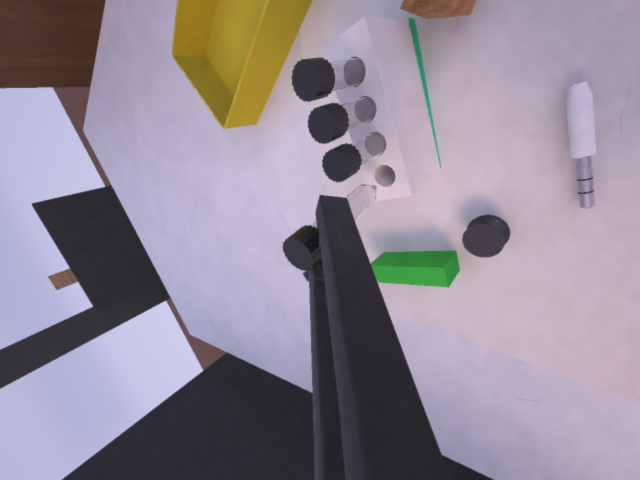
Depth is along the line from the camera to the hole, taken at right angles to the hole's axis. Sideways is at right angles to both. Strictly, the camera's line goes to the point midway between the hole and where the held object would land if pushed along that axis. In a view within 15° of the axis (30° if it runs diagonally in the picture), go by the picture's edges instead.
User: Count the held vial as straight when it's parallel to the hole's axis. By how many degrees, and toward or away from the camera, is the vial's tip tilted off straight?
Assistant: 2 degrees, away from the camera.
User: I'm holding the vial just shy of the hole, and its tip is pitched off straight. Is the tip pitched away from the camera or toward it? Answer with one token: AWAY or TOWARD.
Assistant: AWAY
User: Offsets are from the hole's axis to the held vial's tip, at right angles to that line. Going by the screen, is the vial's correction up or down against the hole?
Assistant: The correction is up on the screen.
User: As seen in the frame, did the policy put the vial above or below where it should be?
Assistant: Below
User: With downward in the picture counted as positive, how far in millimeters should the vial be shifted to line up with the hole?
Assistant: -1.8 mm
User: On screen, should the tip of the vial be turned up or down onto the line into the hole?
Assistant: down
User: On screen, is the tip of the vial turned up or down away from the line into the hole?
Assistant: up
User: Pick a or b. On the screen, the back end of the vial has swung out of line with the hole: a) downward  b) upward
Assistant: a
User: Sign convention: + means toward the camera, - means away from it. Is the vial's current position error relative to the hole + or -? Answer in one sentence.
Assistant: The error is -.
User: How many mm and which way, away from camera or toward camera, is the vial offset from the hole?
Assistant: 3.6 mm away from the camera.
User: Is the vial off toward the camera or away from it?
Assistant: away
